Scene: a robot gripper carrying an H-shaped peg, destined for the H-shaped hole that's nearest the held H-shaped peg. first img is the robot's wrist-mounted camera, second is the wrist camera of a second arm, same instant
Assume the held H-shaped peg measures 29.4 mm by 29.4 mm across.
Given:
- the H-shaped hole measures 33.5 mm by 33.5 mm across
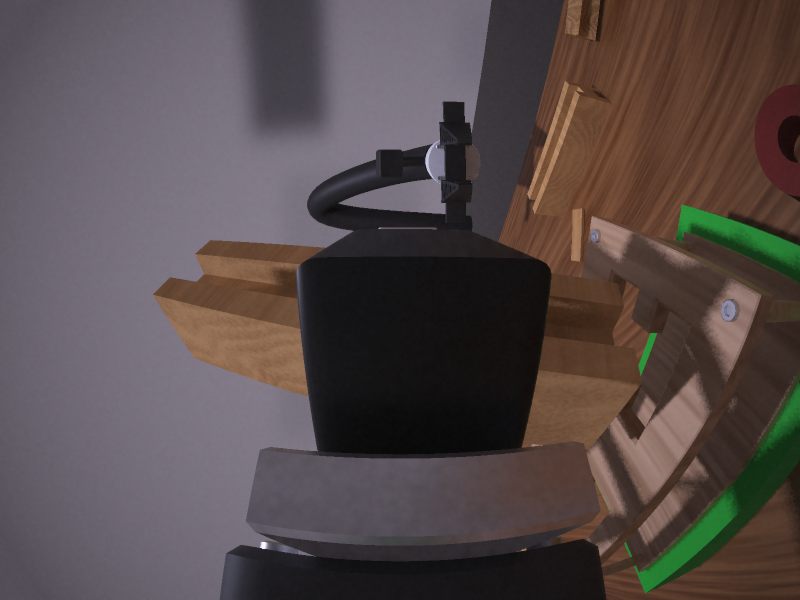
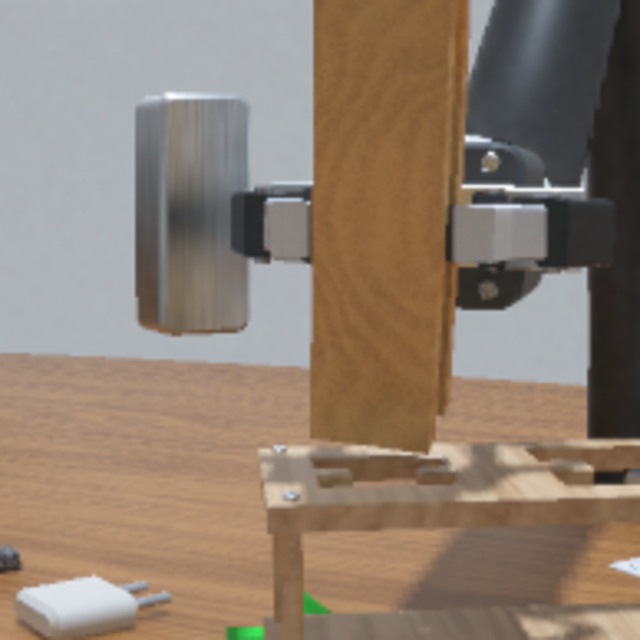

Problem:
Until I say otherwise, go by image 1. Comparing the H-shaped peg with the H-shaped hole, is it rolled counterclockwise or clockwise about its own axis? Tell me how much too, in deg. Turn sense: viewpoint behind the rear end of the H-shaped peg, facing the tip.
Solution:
clockwise, 19 degrees

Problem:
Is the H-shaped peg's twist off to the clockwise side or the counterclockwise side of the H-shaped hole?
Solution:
clockwise

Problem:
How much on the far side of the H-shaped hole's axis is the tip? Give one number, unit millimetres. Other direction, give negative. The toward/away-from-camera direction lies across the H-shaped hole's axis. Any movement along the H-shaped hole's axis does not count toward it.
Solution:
-5.4

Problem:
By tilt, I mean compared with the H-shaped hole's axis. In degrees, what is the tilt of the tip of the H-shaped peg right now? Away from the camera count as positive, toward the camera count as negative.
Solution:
-15°

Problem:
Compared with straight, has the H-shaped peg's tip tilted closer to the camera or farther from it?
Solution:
Closer to the camera.

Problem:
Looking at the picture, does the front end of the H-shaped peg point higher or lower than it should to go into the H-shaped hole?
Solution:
lower

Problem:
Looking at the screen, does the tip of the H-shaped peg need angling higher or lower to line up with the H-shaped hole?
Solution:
Higher

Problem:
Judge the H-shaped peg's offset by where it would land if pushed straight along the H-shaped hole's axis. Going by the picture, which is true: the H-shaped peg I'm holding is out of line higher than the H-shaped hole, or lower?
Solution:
lower
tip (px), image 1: [606, 368]
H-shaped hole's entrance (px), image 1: [627, 353]
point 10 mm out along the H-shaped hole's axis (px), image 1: [599, 354]
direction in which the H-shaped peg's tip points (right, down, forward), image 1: [0.95, 0.13, -0.27]
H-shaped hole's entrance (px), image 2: [385, 470]
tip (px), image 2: [381, 419]
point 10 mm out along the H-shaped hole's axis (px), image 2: [385, 430]
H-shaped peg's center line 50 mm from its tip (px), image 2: [388, 230]
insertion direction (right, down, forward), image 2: [0.02, 0.97, 0.24]
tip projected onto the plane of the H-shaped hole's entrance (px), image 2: [381, 464]
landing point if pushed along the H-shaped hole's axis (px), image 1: [640, 366]

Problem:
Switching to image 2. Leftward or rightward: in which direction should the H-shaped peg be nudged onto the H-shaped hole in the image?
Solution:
Rightward
